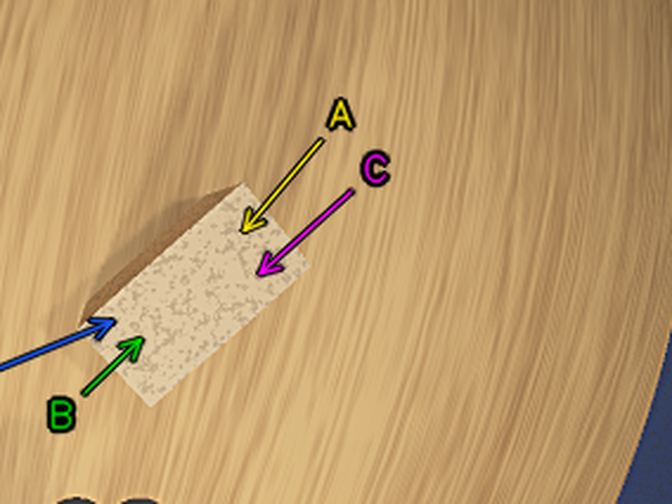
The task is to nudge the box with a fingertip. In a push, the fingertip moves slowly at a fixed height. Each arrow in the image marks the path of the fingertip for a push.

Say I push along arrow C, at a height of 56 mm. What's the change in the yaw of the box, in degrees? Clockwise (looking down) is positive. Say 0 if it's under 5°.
10
